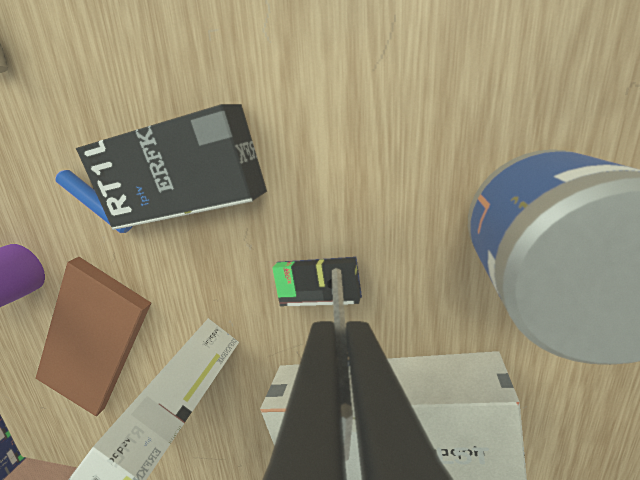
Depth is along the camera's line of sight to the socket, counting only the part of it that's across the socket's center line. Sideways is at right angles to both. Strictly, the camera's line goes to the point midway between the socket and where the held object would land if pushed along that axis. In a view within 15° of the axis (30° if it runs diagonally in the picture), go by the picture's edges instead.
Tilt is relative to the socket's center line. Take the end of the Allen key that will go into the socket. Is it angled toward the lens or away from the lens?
Toward the lens
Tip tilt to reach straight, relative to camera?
11° away from the camera.
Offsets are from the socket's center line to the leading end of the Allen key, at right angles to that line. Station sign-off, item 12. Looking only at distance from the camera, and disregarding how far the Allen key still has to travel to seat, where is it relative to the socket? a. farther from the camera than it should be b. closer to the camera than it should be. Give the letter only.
b
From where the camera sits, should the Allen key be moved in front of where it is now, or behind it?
behind
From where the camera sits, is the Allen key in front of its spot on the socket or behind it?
in front
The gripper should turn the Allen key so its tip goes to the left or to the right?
So the tip goes to the right.
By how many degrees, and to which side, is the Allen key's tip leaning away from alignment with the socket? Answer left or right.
17 degrees, left
